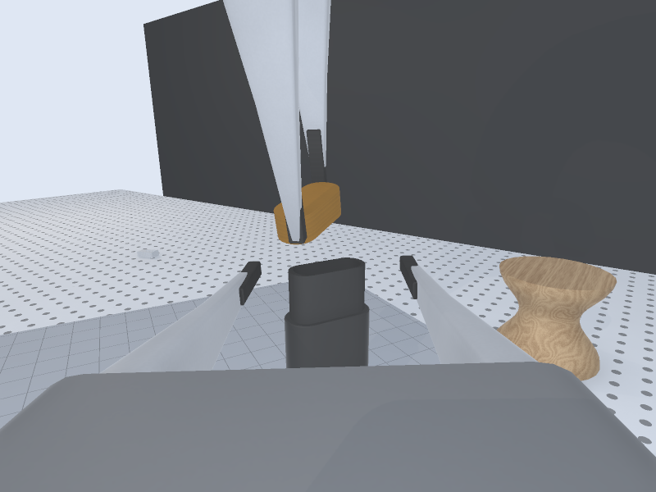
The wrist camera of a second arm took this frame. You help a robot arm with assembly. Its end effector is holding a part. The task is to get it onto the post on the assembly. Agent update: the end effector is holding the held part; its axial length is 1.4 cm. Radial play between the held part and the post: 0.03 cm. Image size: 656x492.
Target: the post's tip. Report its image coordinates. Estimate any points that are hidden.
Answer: (327, 266)

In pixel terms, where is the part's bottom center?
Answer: (310, 224)

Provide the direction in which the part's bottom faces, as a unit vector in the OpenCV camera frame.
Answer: [0.08, 0.85, 0.52]

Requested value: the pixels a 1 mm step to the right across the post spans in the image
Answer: 2.1

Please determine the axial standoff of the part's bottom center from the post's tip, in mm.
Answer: 16.7

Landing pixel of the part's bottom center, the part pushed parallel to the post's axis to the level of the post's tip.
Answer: (311, 255)

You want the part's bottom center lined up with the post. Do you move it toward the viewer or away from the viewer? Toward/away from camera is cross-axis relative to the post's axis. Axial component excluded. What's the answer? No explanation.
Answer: Toward

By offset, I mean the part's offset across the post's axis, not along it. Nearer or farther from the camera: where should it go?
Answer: nearer

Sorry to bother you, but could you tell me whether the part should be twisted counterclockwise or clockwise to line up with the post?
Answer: Clockwise

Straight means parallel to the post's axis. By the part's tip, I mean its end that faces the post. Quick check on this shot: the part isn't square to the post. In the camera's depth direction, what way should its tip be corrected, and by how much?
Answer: Toward the camera, 15°

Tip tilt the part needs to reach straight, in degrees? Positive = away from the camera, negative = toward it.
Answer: -15°

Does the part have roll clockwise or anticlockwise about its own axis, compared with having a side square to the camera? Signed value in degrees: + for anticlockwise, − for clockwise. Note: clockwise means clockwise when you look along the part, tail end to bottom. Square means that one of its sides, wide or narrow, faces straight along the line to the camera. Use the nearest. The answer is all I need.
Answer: -35

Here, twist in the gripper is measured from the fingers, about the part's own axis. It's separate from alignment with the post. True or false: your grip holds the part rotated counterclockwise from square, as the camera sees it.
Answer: False

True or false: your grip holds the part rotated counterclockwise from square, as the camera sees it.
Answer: False

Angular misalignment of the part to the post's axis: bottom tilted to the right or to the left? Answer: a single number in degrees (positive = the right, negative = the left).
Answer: 5

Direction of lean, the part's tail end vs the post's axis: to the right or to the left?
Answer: Left

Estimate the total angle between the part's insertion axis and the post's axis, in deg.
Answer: 16
